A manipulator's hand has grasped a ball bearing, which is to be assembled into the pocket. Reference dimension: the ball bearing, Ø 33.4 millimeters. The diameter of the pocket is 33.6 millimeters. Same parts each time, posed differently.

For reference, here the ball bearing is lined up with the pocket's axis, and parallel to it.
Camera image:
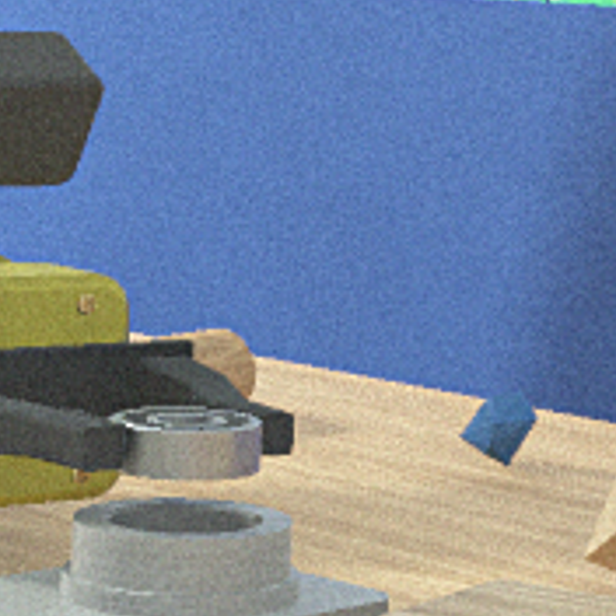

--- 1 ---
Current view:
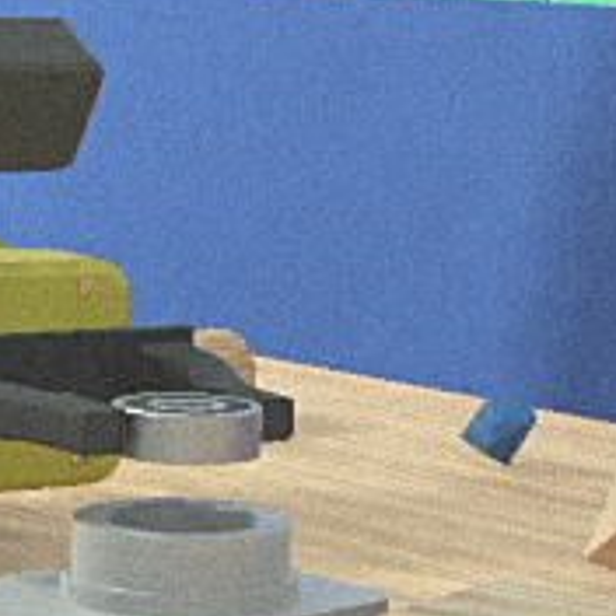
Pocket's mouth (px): (183, 517)
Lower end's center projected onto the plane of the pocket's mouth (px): (183, 517)
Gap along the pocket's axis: 14.7 mm

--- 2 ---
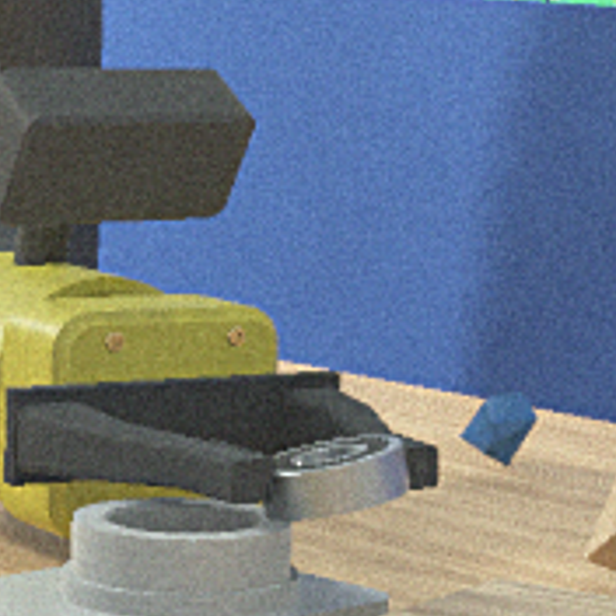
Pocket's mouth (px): (183, 517)
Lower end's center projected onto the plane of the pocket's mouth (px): (337, 517)
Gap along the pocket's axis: 3.9 mm

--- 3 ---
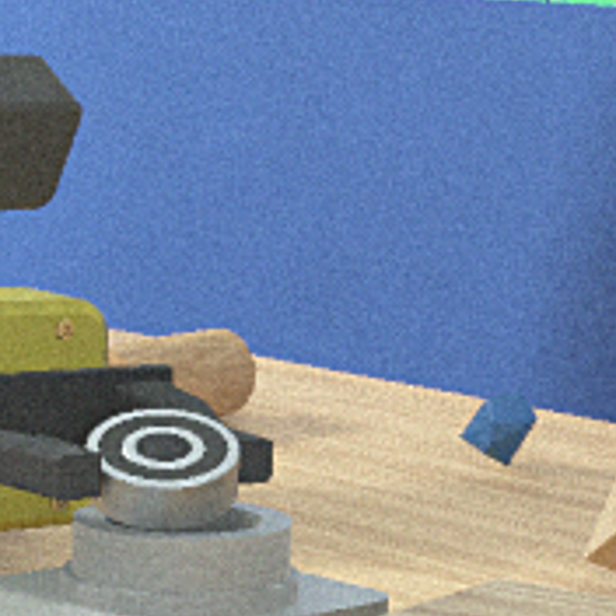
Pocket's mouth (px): (183, 517)
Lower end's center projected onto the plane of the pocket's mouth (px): (161, 520)
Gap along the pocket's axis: 6.9 mm

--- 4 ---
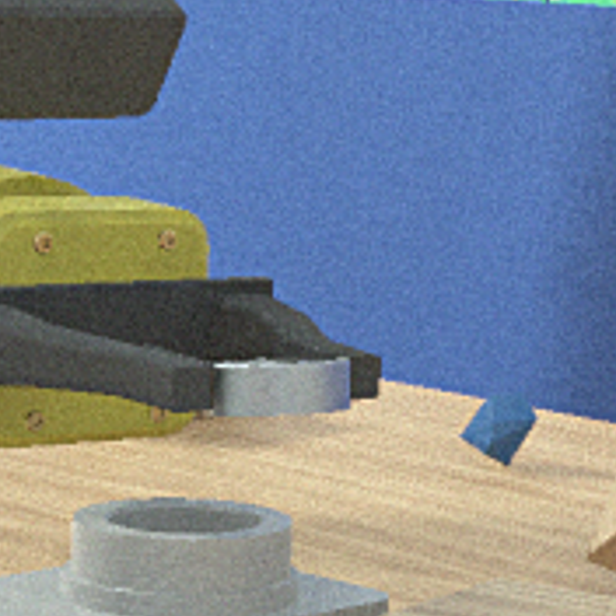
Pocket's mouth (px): (183, 517)
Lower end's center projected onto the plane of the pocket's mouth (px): (270, 529)
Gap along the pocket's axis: 26.3 mm

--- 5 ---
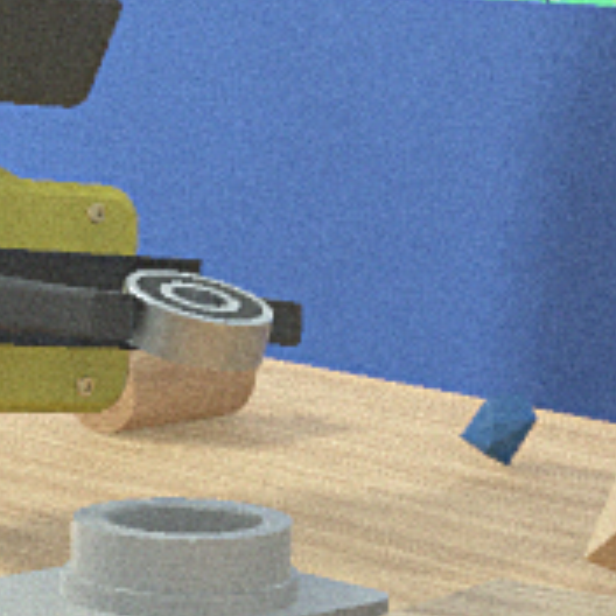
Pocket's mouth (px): (183, 517)
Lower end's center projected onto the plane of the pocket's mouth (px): (183, 517)
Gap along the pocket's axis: 39.4 mm
